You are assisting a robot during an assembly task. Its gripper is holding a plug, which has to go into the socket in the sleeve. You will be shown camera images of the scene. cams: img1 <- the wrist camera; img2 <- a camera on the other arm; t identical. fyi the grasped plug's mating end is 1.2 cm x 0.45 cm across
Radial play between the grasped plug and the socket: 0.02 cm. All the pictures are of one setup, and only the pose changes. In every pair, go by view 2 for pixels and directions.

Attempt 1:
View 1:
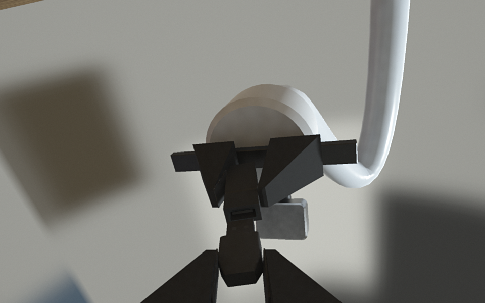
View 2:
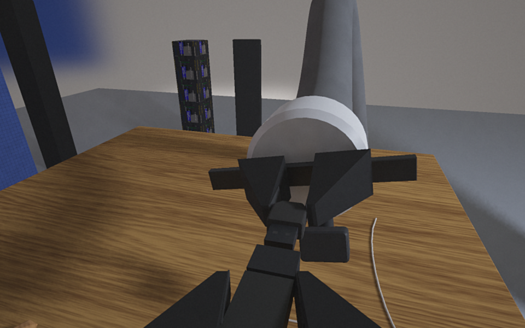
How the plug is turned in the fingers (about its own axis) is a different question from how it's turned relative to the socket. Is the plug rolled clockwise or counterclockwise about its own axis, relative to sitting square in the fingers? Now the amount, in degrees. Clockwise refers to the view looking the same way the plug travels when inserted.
10° counterclockwise
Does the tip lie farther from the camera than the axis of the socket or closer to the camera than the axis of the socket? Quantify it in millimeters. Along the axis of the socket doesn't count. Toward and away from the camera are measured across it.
0.9 mm closer
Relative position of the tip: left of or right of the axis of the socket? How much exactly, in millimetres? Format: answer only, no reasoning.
1.3 mm left
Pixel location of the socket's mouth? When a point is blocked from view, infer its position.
[278, 257]

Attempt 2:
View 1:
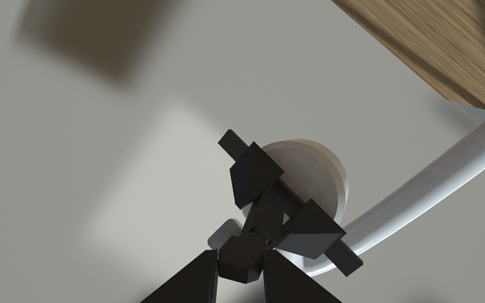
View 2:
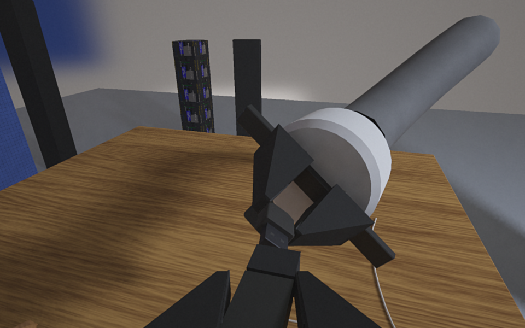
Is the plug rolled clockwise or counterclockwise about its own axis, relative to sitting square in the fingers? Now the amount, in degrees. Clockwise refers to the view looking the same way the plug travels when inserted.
5° clockwise
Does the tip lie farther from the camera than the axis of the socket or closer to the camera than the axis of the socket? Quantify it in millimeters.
3.0 mm farther
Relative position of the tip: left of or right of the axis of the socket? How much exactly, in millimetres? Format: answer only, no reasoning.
2.9 mm left
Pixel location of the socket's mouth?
[278, 257]

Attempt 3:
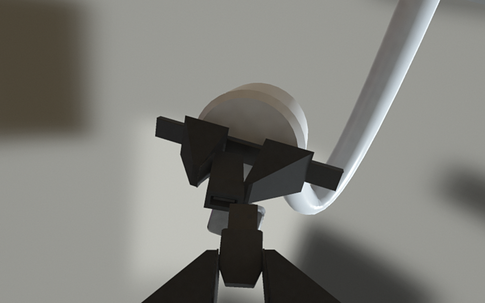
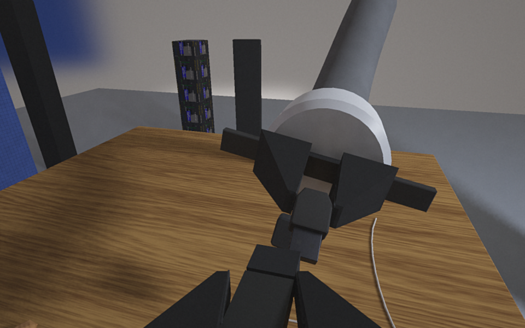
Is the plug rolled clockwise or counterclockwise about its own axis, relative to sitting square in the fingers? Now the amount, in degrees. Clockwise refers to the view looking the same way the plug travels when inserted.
1° counterclockwise
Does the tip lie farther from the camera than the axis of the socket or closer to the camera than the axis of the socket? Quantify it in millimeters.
1.9 mm farther
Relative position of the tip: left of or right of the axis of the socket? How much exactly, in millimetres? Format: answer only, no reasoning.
8.9 mm right
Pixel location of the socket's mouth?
[278, 257]

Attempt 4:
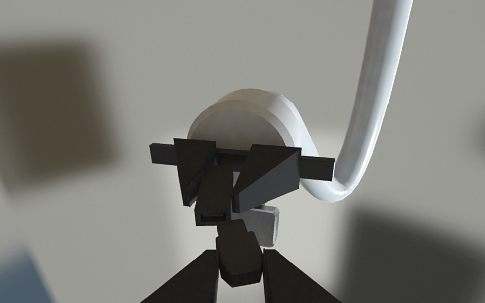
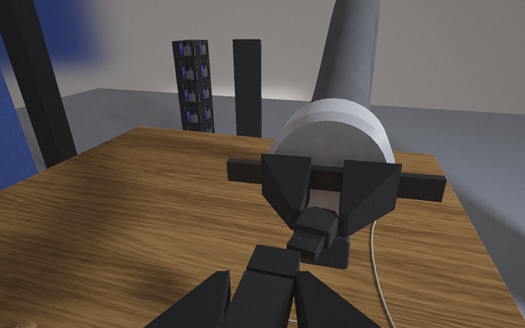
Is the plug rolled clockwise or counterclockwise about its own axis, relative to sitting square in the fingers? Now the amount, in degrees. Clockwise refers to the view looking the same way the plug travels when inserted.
0°
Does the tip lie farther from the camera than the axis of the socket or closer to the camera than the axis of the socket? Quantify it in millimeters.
2.1 mm closer
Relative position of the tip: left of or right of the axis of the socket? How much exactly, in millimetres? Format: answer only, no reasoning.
7.7 mm right
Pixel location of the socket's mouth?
[278, 257]
